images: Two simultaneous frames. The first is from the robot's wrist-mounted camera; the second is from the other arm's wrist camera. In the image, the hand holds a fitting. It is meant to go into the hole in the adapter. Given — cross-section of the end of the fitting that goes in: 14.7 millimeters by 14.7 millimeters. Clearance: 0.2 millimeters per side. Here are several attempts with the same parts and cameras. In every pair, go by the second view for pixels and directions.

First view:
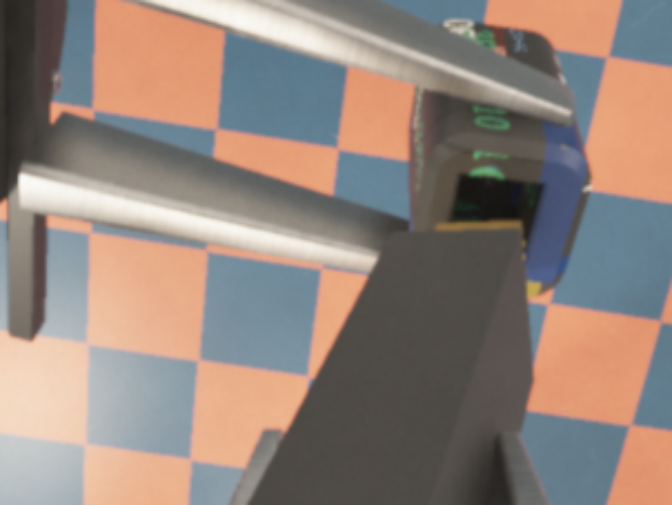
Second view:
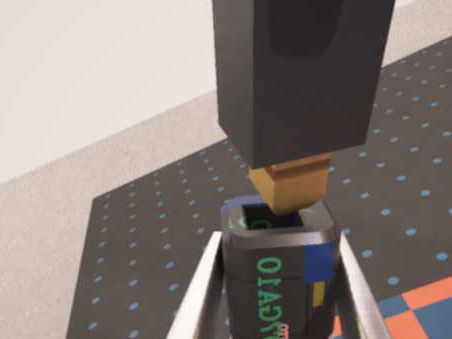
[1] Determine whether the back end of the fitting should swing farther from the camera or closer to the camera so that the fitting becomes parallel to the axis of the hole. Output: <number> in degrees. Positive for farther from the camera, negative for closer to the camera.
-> +14
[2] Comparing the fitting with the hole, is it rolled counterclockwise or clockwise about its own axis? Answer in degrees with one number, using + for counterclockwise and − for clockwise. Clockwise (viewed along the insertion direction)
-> +18
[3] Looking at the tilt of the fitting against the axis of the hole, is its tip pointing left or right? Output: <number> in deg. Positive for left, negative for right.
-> +3
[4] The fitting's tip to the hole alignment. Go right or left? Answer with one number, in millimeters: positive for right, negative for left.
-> -3
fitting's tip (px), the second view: (285, 200)
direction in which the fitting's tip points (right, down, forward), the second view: [-0.04, 0.72, 0.69]

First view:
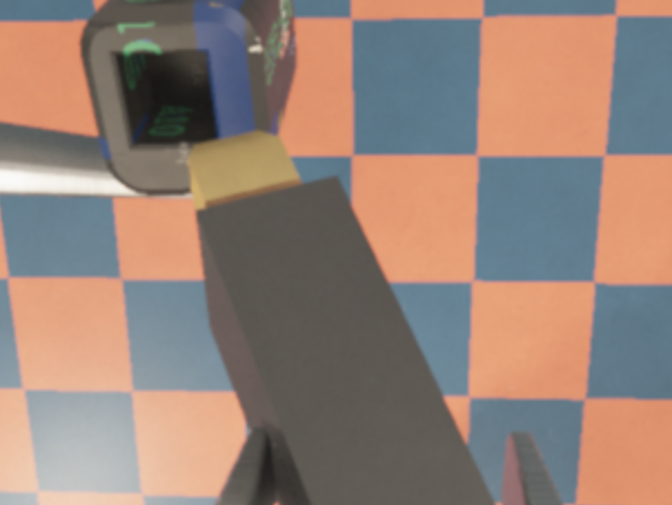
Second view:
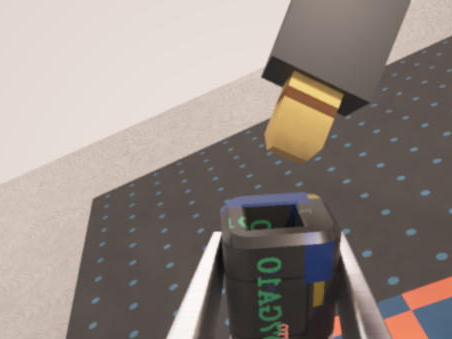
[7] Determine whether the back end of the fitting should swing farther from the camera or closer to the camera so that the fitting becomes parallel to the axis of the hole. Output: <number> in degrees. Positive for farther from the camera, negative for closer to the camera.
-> -27
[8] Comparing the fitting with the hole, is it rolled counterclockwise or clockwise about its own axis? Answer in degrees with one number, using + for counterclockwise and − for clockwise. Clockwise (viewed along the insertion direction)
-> -2
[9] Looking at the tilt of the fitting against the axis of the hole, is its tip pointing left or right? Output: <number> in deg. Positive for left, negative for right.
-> +22
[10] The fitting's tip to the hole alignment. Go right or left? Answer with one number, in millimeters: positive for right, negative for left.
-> -4
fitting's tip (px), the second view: (286, 155)
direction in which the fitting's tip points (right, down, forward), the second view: [-0.37, 0.93, 0.04]

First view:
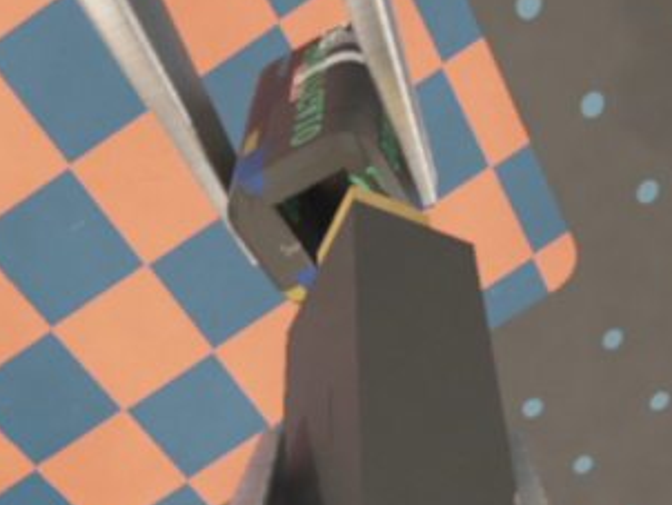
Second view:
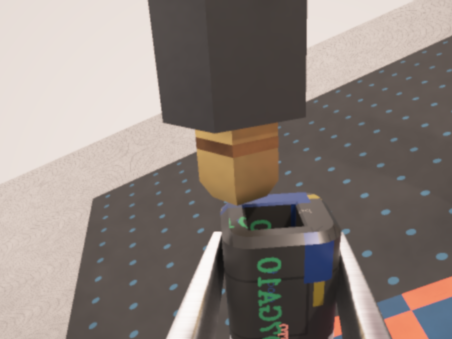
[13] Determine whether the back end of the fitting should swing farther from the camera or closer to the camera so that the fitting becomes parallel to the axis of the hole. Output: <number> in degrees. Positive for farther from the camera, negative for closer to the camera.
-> -5
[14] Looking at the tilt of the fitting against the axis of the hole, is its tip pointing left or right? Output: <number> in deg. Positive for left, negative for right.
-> 0
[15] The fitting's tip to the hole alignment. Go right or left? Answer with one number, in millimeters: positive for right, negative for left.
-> +9
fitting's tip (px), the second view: (239, 196)
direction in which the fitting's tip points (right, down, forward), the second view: [0.02, 0.91, 0.42]

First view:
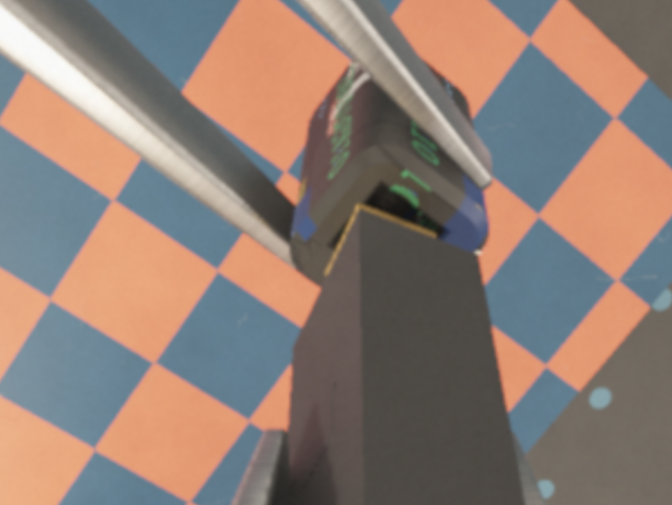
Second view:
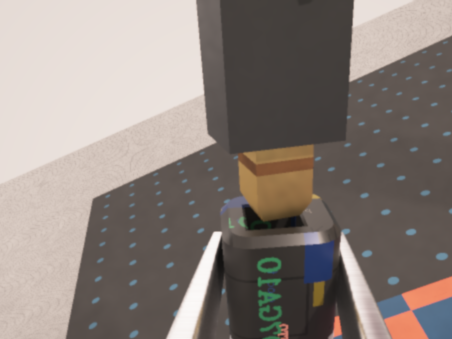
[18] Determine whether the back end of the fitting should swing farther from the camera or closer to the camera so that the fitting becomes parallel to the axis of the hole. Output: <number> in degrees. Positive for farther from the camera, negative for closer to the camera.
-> -2
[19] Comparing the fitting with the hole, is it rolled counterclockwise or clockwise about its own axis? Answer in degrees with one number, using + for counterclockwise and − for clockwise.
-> +14
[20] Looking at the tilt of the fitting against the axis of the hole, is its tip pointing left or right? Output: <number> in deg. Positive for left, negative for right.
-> 0
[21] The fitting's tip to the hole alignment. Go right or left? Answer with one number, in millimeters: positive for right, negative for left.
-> -1
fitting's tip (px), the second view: (275, 210)
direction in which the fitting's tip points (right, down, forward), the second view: [0.01, 0.89, 0.46]
